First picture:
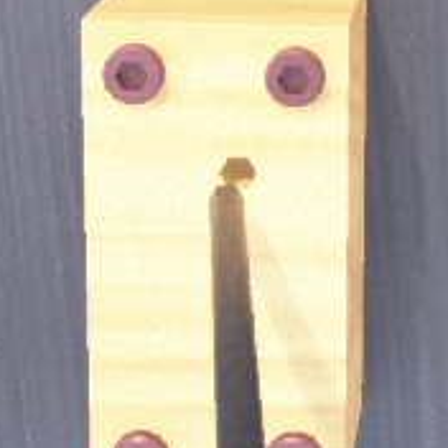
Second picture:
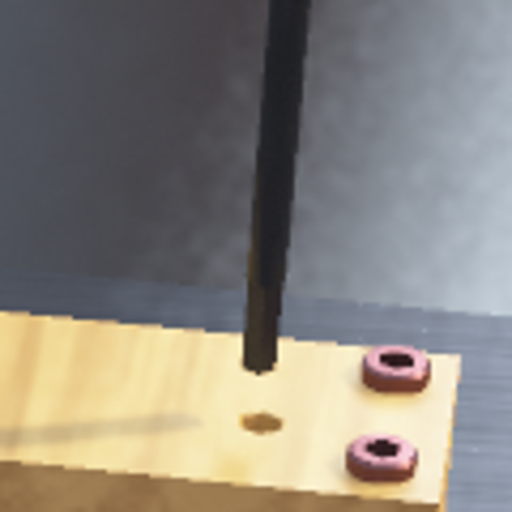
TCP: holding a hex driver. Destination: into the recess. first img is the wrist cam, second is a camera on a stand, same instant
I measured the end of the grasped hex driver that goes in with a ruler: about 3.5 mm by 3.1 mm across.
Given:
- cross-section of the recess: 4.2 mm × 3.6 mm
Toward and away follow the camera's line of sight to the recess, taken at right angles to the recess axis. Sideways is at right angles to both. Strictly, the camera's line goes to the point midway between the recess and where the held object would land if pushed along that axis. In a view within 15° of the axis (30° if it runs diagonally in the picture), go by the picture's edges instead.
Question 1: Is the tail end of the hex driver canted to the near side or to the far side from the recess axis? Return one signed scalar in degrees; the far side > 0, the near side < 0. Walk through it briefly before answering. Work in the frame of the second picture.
If it were straight, the hex driver would be seen about 62° from end-on
It's seen about 52° from end-on
Its tail end leans 62 - 52 = 10° to the near side, so its tip points to the far side
Answer: -10
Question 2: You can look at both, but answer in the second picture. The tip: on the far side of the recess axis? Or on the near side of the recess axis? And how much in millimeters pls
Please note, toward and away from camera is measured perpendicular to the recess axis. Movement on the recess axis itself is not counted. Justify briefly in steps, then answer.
The second picture: tip at [258, 365], recess at [260, 422]
The first picture: tip at [226, 197], recess at [238, 174]
Let g be the gap along the axis, d the offset away from the second picture's camera, and s the offset to the right in the second picture
s ≈ -0.6 mm
In the second picture it looks 5.1 mm out along the axis: 0.88 g + 0.48 d = 5.1
In the first picture it looks -0.2 mm across the axis (right is positive): -0.9 d - 0.44 s = -0.2
Solving: g = 5.5 mm, d = 0.5 mm
Answer: 0.5 mm to the far side
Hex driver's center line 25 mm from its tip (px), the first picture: [231, 284]
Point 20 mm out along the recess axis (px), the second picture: [277, 224]
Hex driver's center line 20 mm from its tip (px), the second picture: [274, 186]
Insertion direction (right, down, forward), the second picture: [0.00, 0.85, 0.52]
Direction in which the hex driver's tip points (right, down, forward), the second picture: [0.03, 0.75, 0.66]
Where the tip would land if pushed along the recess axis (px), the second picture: [254, 419]
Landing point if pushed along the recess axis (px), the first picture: [233, 180]
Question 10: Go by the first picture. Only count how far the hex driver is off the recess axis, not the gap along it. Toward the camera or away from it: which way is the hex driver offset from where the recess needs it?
Away
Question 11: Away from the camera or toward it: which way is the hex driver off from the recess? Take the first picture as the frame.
away
